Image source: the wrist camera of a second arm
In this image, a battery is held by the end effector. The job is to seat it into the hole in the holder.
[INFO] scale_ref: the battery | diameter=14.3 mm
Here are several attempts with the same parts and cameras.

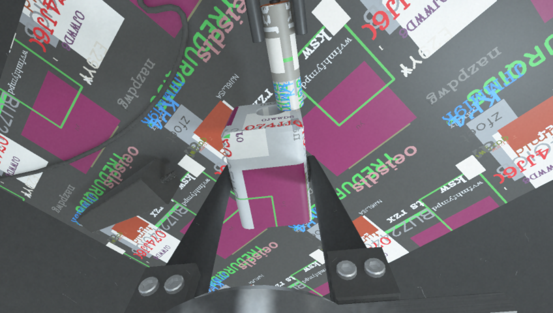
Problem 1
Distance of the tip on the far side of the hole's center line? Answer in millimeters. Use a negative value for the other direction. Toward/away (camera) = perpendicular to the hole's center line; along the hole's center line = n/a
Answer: 0.3

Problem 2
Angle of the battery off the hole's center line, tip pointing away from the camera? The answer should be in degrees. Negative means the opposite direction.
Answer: 4
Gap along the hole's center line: 0.7 mm

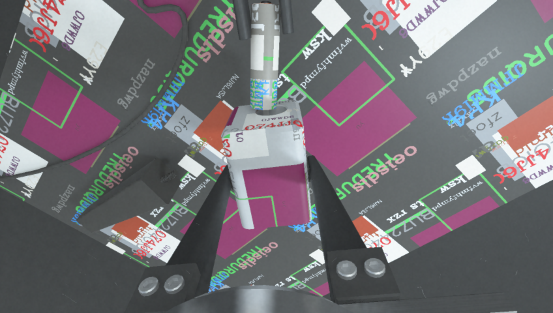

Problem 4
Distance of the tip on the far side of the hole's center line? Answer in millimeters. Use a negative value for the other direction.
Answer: 2.0

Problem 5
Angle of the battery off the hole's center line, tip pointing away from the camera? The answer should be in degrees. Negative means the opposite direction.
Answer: -4
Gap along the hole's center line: 1.4 mm

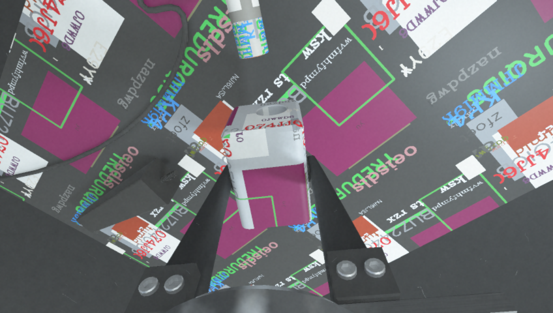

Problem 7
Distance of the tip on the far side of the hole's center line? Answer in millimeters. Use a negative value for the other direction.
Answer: -4.0
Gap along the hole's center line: 29.7 mm

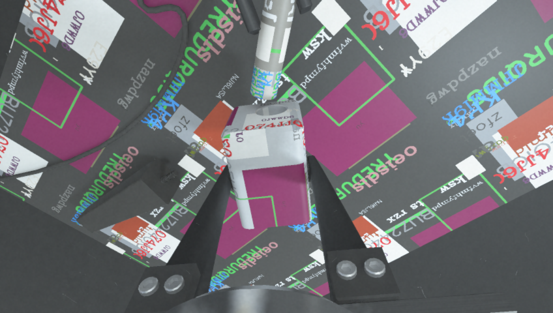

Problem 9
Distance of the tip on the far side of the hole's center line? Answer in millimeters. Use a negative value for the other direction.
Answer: 4.1

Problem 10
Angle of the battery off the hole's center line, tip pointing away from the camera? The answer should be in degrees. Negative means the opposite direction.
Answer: 12
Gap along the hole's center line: 8.2 mm

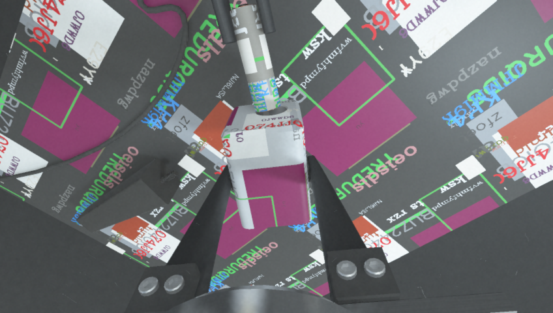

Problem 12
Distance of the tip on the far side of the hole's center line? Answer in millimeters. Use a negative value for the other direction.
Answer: 0.6

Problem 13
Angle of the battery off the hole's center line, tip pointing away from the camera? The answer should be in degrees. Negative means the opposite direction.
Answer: -6
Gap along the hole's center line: 1.0 mm

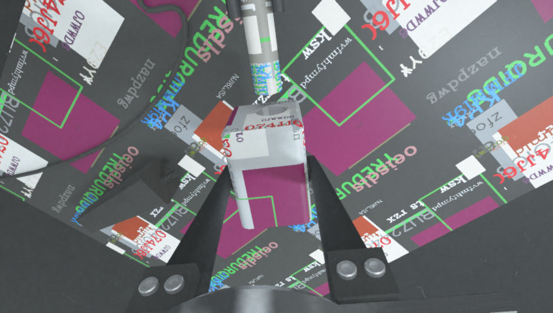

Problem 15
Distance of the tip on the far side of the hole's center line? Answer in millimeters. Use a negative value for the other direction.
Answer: -0.9

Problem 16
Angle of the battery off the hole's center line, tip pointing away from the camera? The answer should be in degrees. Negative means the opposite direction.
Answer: 0
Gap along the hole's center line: 10.3 mm
